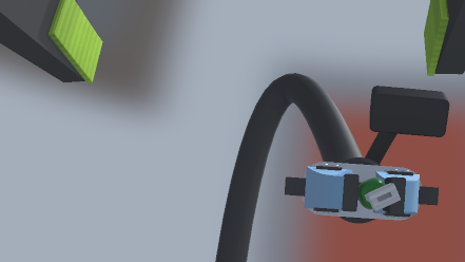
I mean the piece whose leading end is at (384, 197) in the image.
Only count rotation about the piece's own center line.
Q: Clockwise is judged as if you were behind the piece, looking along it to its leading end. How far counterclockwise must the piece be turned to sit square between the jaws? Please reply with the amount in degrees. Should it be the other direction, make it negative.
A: 28
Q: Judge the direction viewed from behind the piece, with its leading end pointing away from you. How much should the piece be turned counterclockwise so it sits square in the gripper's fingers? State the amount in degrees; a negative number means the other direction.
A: 28
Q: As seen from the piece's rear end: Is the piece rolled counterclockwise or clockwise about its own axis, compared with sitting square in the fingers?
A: Clockwise
